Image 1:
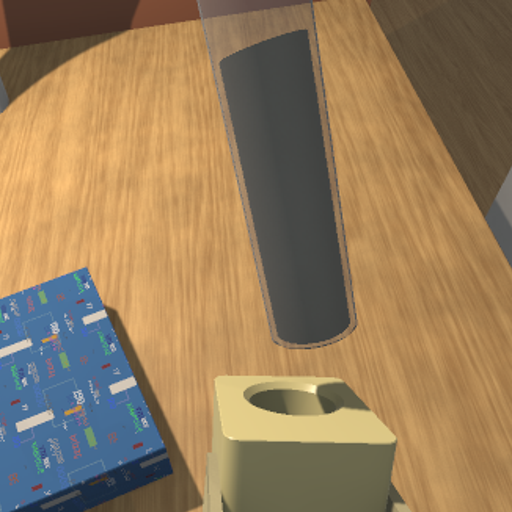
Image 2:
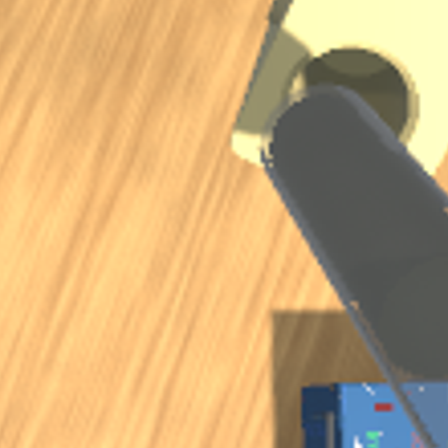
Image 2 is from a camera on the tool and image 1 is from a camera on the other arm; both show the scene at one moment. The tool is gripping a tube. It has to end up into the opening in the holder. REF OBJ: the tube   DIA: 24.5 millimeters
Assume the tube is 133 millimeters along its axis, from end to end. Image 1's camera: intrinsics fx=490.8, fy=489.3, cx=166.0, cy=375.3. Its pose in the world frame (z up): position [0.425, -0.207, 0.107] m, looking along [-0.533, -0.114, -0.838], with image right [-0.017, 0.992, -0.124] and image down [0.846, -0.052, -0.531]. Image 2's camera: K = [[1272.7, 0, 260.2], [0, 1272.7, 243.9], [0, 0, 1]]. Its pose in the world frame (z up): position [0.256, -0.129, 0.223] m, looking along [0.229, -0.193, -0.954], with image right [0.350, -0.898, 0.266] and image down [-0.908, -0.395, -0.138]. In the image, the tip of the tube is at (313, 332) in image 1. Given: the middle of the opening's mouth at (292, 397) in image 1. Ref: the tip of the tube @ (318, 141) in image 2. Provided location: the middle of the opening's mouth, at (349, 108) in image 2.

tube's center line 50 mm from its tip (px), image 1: (281, 154)
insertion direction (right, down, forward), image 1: [0.00, 0.95, 0.31]
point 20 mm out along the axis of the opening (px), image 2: (345, 142)
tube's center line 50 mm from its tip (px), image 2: (395, 248)
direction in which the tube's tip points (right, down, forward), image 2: [-0.22, -0.43, 0.88]
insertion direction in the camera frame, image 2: [0.10, -0.44, 0.89]
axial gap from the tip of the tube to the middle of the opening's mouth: 19.7 mm
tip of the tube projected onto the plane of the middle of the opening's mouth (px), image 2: (323, 107)
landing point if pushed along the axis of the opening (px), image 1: (307, 395)

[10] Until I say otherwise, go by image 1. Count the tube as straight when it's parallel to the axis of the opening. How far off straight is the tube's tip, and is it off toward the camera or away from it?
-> 12°, away from the camera

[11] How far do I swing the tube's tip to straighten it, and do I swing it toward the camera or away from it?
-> 12°, toward the camera

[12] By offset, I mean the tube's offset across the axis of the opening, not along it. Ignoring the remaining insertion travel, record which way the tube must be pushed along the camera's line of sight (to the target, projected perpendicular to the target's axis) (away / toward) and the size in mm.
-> Toward, 3.2 mm

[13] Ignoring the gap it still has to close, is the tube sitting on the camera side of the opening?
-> No

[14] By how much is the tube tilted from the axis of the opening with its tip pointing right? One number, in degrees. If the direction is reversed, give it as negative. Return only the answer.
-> 14

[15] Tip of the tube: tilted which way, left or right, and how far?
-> 14° to the right

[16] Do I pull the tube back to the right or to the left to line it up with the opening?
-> left

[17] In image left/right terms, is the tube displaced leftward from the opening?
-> No
